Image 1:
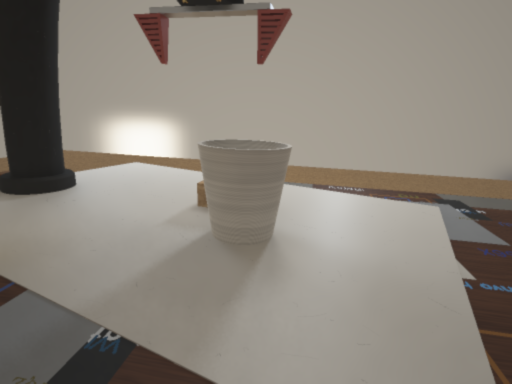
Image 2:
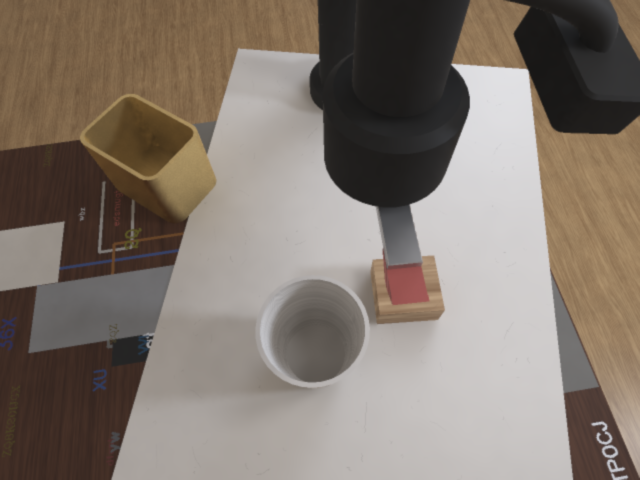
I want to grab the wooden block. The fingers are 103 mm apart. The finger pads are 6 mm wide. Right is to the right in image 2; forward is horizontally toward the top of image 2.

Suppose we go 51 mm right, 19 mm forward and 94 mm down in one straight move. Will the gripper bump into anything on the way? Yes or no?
No
